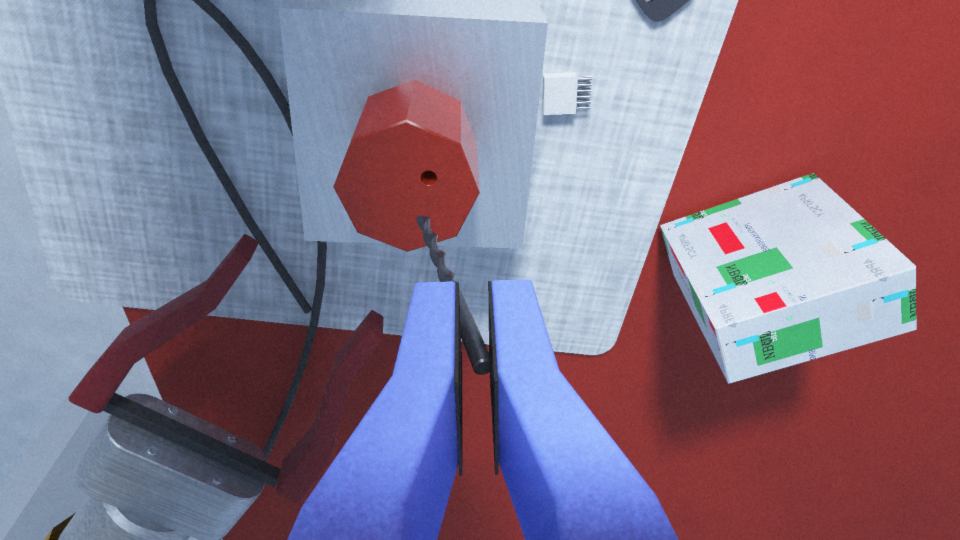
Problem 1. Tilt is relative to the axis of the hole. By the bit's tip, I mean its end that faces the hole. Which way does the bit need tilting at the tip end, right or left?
Right
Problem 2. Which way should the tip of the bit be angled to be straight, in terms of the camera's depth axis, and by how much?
Toward the camera, 4°
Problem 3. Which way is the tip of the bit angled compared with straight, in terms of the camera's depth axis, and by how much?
Away from the camera, 4°
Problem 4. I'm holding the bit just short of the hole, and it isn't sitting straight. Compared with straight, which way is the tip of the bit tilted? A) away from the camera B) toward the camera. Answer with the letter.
A
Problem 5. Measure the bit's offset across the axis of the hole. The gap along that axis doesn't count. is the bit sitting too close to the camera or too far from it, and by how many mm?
too close to the camera, 2.7 mm
